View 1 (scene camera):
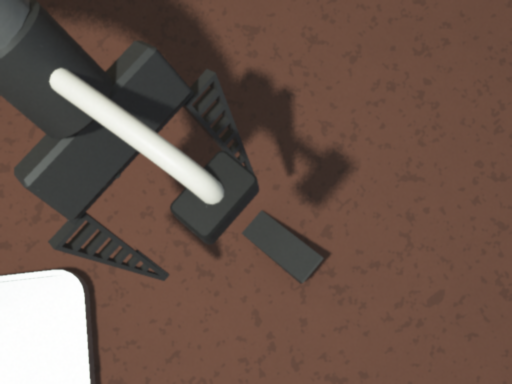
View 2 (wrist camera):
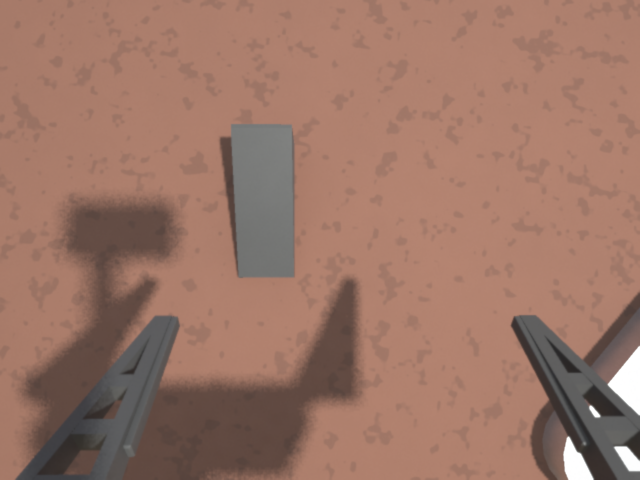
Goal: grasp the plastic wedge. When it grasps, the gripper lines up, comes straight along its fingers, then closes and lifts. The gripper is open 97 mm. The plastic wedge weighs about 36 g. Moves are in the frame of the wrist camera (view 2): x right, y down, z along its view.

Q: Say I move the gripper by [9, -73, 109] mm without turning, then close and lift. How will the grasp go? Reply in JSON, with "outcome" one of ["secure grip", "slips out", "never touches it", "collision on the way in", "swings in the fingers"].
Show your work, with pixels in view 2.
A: Open fingertips: [261, 147] and [439, 148]
Their height above the table: 11 mm
Way in: a finger hits the plastic wedge at [247, 166].
Answer: {"outcome": "collision on the way in"}

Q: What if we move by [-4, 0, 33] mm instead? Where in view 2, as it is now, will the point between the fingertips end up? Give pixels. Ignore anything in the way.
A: [331, 303]

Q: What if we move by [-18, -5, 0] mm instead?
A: [283, 302]

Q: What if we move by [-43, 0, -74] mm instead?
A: [26, 435]

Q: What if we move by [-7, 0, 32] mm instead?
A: [322, 304]

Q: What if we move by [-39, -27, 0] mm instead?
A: [212, 227]

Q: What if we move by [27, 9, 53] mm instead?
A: [403, 318]

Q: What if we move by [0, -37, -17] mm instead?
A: [350, 186]
